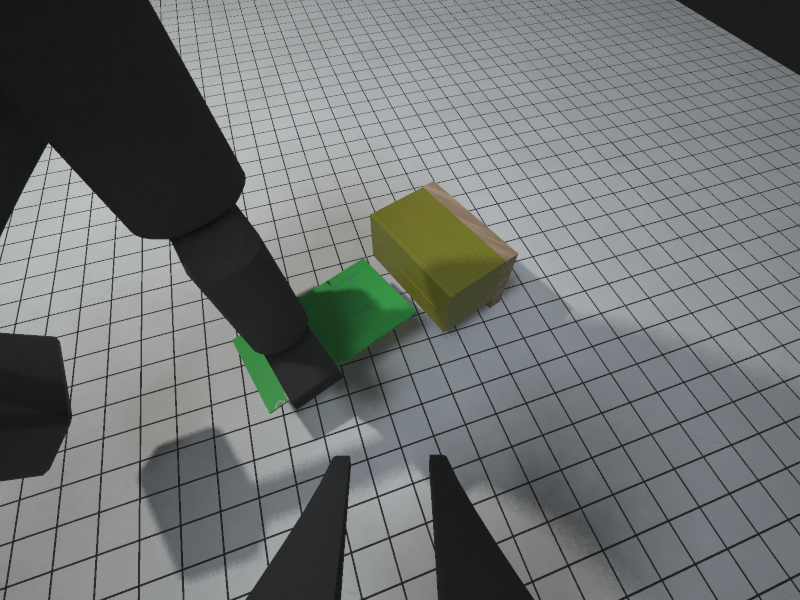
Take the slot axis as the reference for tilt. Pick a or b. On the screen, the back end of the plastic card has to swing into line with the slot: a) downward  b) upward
b

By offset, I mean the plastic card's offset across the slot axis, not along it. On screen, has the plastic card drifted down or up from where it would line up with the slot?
Up

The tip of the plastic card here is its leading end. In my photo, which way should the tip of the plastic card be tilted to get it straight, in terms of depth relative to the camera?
Away from the camera
